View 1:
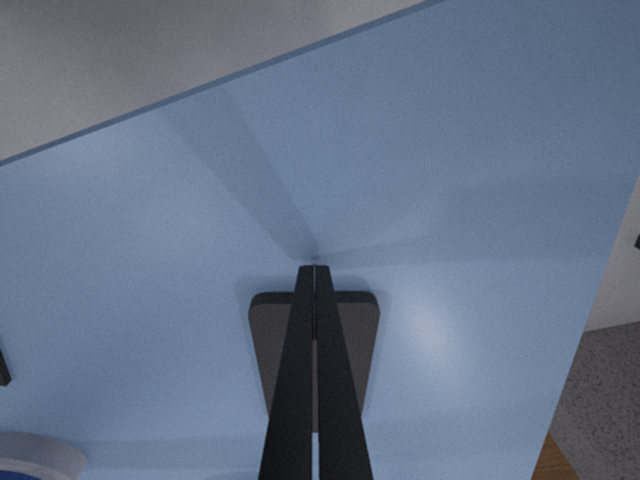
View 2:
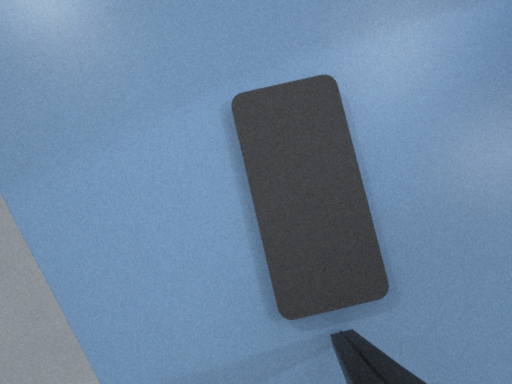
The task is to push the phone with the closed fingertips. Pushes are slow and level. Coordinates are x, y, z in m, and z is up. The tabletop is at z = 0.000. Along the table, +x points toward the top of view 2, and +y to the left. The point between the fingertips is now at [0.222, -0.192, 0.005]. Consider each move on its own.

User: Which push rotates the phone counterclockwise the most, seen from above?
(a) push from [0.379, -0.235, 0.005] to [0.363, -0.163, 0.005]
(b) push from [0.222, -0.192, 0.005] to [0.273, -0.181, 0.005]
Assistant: (a)

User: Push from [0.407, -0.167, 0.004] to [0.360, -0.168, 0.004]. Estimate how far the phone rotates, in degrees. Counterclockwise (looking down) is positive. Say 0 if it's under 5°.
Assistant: 0

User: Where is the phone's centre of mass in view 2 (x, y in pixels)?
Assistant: [307, 194]

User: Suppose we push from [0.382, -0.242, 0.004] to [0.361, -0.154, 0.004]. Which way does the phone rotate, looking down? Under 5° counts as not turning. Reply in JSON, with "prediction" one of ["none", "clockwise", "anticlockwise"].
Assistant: {"prediction": "anticlockwise"}

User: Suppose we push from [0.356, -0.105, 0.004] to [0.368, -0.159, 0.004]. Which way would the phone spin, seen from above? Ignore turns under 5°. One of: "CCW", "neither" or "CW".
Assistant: CW

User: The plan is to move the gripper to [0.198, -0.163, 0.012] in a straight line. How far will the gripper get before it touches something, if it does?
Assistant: All the way

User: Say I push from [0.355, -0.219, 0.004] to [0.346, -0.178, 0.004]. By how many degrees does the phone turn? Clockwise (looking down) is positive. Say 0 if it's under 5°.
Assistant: -16

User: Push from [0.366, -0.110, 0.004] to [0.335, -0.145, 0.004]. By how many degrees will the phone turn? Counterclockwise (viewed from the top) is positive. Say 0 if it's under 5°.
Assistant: -13

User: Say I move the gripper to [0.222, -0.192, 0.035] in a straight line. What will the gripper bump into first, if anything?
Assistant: Nothing

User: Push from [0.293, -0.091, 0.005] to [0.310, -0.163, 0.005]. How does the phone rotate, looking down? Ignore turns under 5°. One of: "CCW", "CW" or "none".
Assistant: none

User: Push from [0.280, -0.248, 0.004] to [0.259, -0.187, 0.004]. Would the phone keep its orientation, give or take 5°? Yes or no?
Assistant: No

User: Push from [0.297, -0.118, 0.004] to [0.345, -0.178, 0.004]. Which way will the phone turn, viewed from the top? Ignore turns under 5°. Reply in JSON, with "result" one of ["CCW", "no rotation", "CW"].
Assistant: {"result": "CW"}

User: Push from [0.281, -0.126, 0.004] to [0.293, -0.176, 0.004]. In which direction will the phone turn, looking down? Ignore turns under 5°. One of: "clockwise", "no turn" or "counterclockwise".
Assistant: counterclockwise

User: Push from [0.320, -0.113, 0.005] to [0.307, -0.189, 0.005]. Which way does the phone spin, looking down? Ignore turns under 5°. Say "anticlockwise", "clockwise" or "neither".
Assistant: neither

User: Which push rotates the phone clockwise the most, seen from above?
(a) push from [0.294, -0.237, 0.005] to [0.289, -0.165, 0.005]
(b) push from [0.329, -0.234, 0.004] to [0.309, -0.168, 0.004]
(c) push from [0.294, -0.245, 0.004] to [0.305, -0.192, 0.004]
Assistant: (a)

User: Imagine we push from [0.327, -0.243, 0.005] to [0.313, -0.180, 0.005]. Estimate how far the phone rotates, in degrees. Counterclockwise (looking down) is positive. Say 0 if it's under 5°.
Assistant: 0
